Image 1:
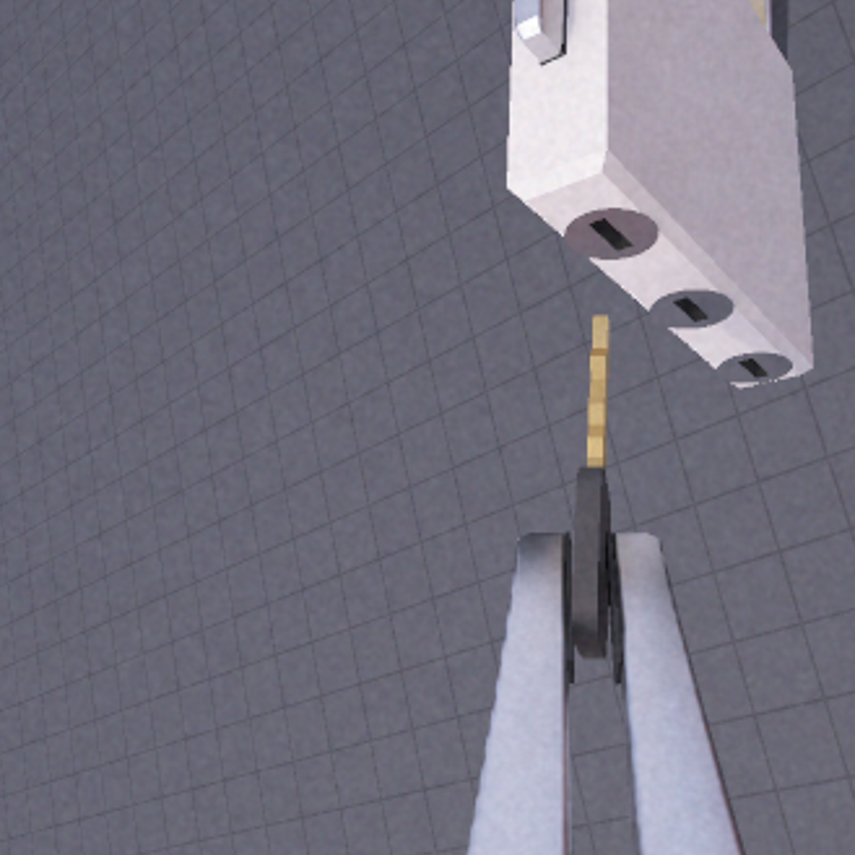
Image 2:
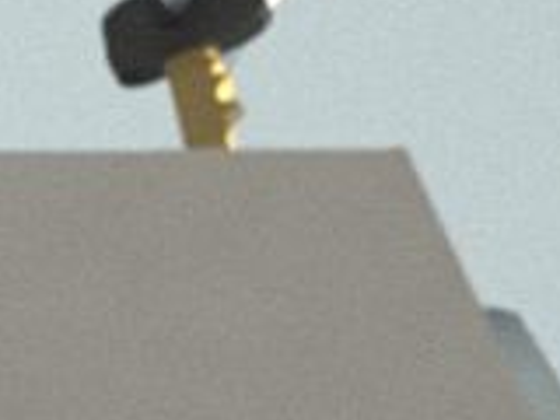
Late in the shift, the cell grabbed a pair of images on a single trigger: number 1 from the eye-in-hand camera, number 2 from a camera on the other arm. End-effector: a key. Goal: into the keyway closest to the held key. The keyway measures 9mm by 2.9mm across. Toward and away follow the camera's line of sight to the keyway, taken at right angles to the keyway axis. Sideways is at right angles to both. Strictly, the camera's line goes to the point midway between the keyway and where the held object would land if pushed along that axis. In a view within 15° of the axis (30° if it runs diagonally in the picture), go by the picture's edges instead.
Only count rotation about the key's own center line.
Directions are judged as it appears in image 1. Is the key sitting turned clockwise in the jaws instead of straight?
no
